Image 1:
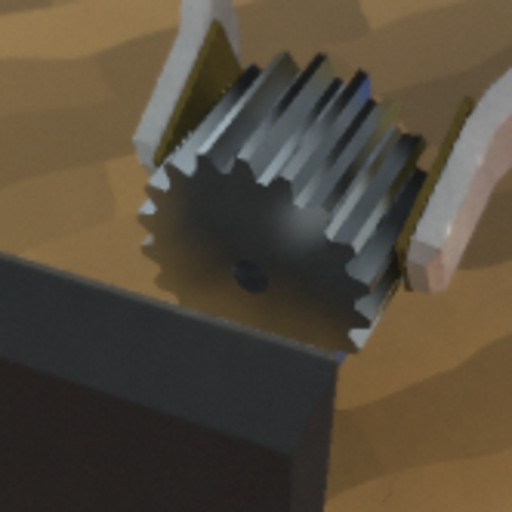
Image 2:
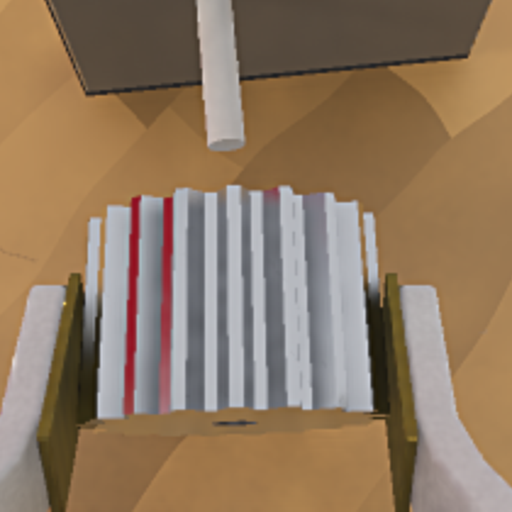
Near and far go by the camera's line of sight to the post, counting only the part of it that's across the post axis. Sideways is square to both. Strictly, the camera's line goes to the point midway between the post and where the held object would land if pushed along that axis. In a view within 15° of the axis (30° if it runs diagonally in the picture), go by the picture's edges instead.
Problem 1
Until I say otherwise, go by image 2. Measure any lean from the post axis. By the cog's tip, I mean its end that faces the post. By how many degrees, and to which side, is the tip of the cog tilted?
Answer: 4.3° to the right

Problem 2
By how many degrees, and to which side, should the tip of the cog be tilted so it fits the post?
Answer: 4.3° to the left

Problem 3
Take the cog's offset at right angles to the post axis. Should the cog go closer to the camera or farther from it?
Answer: Farther

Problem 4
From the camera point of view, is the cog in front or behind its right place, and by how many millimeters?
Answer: In front, 1.2 mm

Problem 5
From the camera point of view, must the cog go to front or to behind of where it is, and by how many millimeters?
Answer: To behind, 1.2 mm
